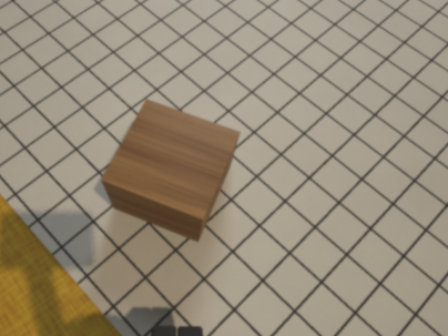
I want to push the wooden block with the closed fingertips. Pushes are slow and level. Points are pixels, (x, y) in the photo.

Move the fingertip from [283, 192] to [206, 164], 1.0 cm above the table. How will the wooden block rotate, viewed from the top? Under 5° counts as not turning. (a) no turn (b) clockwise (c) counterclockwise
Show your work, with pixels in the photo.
In the photo, it goes mostly left.
The center of mass is at [173, 172]. Projected to the push's height, it's at [173, 180].
The push's line passes above the center of mass.
Pushing left, above the center of mass, turns it counterclockwise.
Answer: c
